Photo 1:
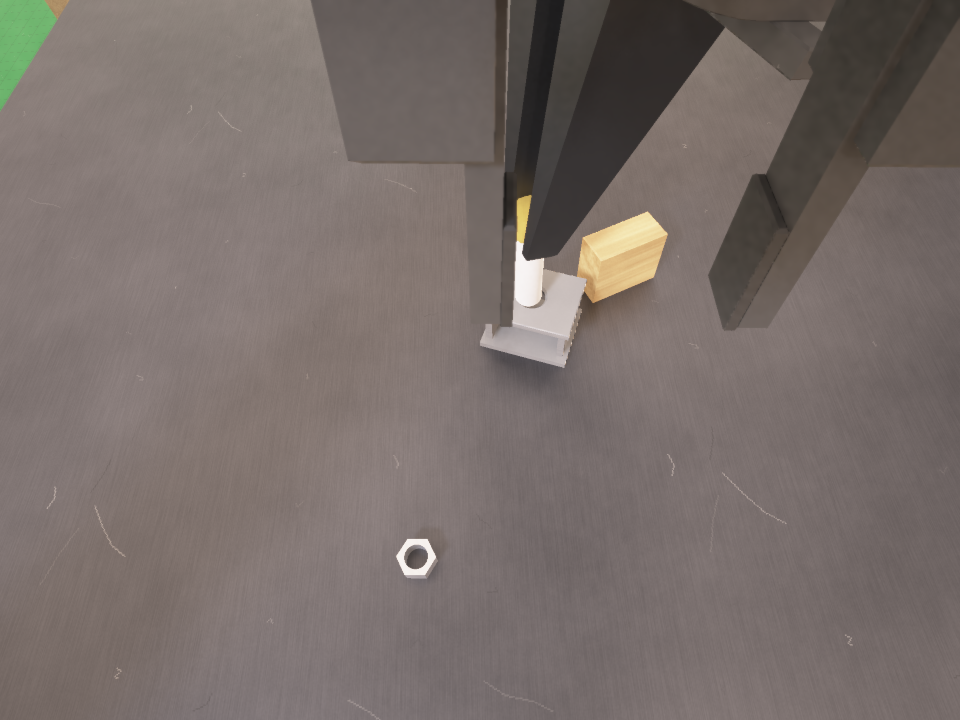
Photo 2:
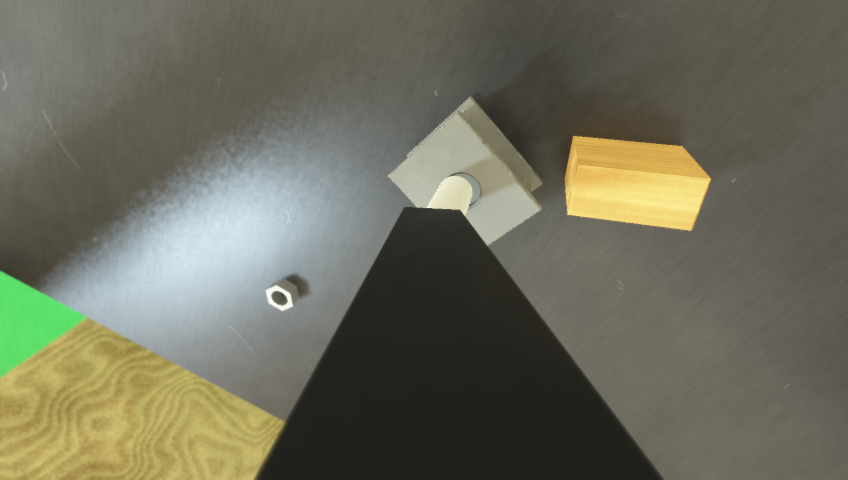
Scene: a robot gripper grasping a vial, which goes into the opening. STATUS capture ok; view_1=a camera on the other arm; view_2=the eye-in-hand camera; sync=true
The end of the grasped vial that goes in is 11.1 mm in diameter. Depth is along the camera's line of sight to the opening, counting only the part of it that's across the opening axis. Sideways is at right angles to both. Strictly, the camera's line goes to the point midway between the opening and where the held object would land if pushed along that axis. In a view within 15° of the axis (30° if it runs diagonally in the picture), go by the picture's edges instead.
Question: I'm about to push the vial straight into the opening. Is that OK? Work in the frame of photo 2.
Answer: Not yet. Shift the vial 1.7 mm to the right. Then guide it straight in.
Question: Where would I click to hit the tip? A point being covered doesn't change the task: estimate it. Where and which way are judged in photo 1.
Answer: (528,296)
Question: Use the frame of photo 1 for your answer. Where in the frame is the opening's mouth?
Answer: (532,295)
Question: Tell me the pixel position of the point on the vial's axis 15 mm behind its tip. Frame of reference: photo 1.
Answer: (529,274)
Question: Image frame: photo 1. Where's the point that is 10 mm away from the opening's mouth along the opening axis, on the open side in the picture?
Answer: (532,281)
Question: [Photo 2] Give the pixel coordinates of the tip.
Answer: (456,191)
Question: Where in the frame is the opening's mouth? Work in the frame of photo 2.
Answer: (461,191)
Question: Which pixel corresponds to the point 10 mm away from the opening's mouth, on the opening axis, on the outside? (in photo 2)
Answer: (456,204)
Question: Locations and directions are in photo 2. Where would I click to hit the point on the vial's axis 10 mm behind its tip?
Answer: (450,203)
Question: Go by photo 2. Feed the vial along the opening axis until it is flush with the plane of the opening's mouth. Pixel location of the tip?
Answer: (456,190)
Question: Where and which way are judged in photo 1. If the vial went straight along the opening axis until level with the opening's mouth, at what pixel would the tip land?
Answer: (528,297)
